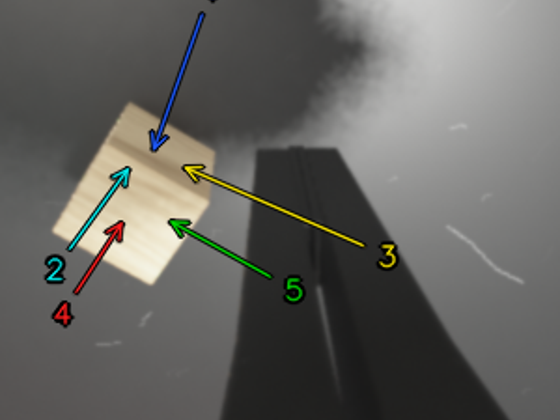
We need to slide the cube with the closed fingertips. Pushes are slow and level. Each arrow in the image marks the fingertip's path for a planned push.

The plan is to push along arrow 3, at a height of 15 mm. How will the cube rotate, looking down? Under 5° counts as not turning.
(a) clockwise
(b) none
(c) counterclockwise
c
